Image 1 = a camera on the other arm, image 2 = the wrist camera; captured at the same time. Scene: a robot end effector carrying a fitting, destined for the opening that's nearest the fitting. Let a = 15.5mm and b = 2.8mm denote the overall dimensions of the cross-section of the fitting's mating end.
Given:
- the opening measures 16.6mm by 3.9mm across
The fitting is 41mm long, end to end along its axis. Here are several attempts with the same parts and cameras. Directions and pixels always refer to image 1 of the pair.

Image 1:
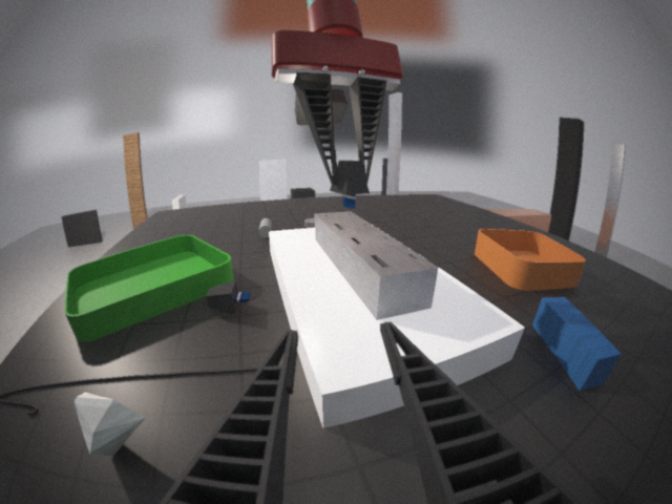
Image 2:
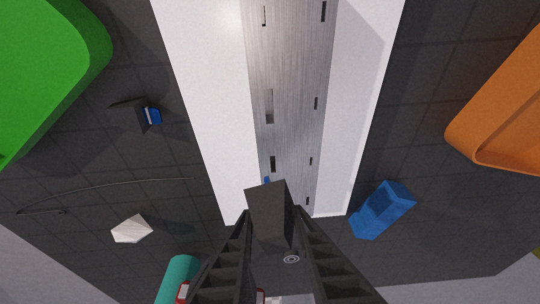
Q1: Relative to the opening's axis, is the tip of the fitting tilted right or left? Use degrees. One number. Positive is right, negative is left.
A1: 0

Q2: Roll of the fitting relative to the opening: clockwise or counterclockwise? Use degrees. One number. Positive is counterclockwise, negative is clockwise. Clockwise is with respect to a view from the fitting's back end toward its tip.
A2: +13

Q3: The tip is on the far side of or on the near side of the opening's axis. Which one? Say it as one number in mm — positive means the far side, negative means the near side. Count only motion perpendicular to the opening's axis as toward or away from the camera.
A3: +7.2

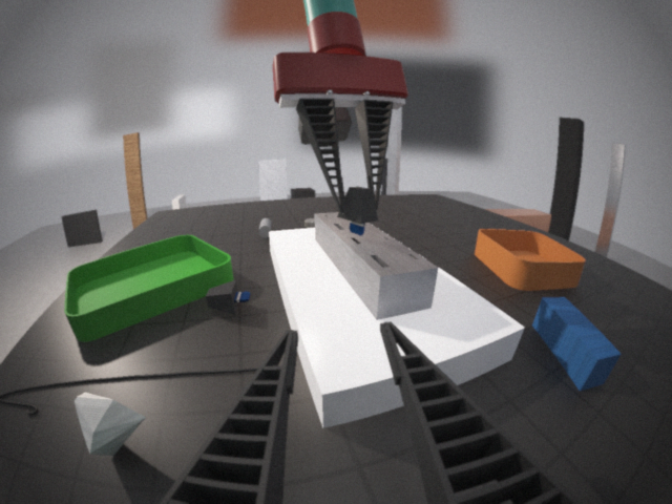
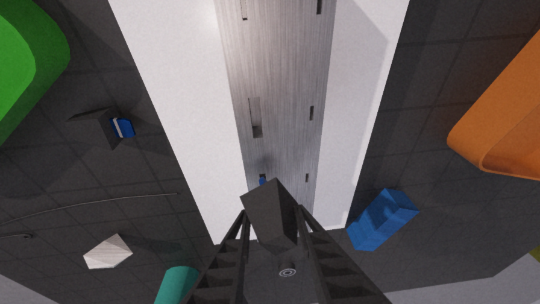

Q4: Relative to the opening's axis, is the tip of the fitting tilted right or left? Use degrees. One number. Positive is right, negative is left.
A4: -3

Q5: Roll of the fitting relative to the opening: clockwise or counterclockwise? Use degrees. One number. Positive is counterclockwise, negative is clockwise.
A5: +27

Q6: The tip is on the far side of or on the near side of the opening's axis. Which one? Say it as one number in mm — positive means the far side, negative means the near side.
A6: +4.9

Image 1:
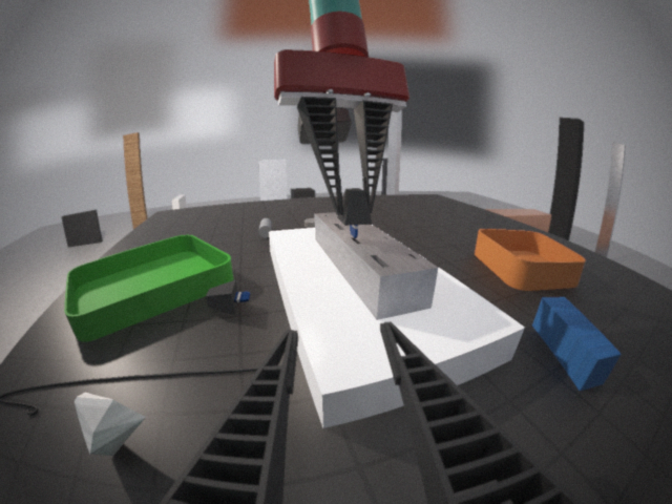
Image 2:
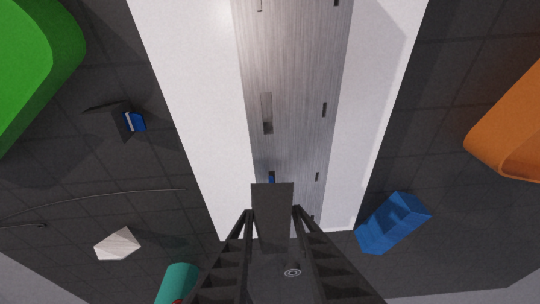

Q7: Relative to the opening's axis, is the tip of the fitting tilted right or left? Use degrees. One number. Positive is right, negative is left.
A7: 0

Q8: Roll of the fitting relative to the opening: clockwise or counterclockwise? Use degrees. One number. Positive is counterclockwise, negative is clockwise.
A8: -5

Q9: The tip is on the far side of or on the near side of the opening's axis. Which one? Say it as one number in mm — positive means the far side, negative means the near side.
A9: +1.4

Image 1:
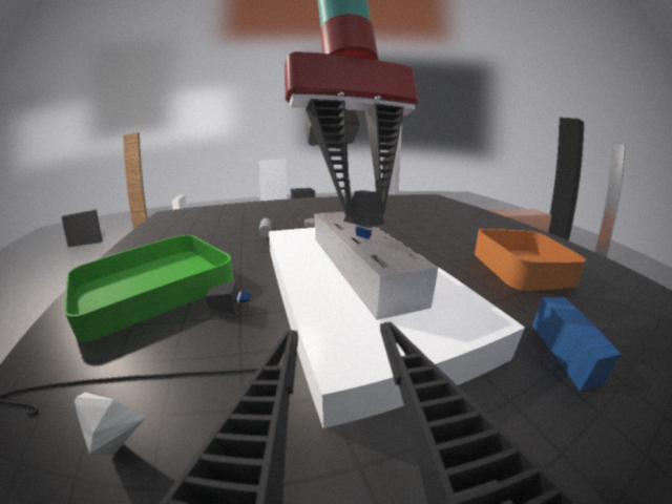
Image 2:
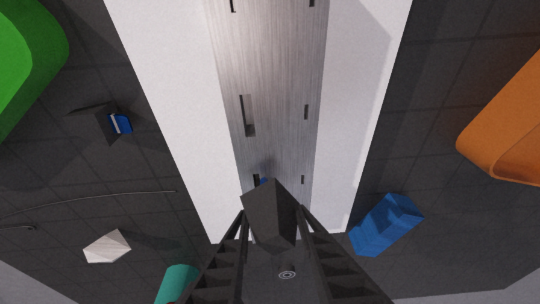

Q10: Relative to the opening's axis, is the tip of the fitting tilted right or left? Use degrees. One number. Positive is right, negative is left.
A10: -2

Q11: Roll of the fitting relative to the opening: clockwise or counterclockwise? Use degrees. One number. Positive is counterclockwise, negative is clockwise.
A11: +30

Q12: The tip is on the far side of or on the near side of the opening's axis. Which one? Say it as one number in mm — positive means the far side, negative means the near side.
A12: +4.4

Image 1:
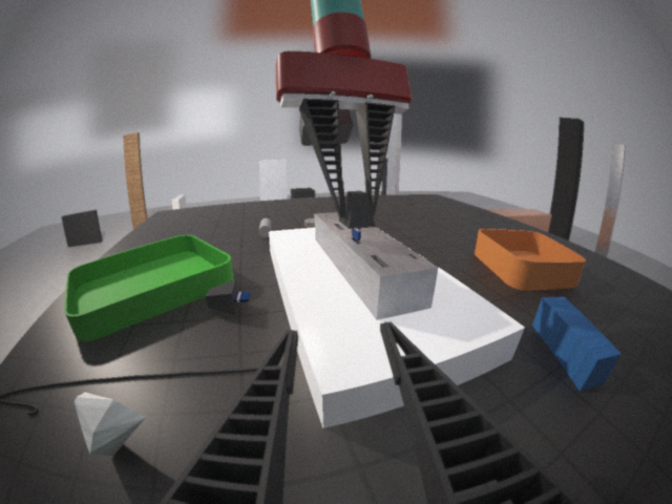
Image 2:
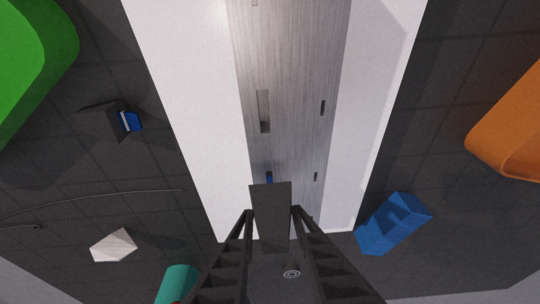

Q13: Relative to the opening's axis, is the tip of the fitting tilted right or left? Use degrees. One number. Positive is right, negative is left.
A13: 0

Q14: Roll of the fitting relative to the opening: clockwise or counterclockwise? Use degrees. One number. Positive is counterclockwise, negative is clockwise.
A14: 0

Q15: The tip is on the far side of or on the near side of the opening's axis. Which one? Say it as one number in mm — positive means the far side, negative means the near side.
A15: 0.0
